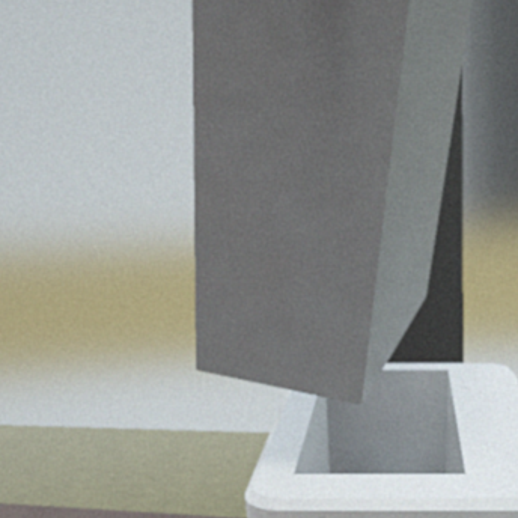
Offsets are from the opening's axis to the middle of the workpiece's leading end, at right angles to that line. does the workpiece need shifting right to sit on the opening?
yes
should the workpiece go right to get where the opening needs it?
yes
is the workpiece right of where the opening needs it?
no
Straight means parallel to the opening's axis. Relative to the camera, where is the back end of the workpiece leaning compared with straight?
Toward the camera
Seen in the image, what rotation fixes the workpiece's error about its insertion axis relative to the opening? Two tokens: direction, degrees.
anticlockwise 11
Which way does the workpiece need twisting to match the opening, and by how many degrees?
Counterclockwise, 11°
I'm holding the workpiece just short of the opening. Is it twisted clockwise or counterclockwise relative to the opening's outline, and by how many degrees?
Clockwise, 11 degrees.
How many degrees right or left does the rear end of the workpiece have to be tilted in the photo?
7° left.
